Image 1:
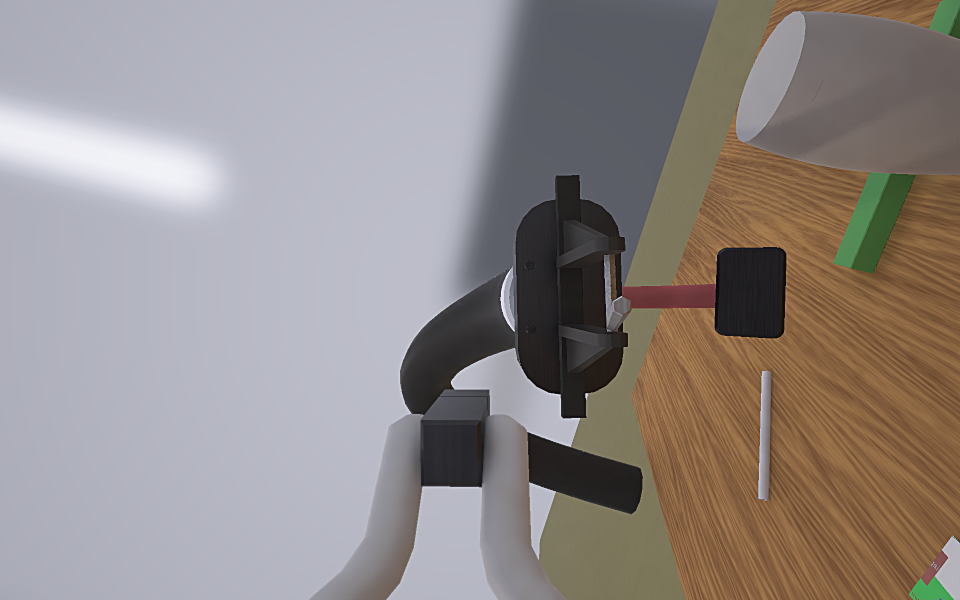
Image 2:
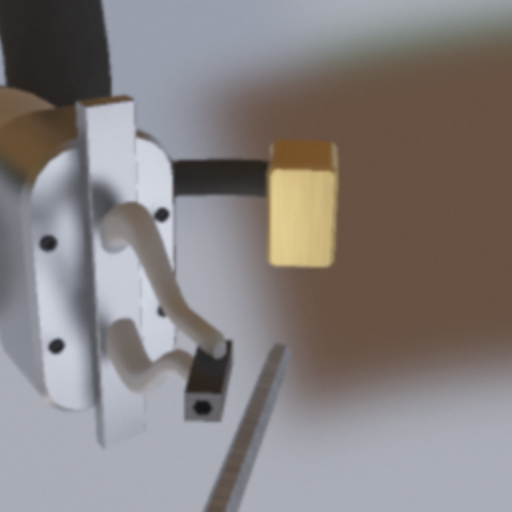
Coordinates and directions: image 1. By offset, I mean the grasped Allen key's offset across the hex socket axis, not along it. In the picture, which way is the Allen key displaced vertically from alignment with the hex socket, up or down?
Up
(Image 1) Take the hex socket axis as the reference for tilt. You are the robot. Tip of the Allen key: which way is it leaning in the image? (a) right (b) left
b
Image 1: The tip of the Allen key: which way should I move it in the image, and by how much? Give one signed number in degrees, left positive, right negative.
-9°
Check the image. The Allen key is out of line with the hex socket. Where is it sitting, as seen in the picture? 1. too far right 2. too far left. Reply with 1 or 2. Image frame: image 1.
1
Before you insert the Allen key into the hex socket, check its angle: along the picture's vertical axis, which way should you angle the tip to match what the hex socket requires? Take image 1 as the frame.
Down
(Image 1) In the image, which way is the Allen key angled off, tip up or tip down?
Tip up
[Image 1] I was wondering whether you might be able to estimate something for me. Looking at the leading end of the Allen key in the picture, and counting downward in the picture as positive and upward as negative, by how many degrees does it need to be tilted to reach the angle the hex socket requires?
+6°
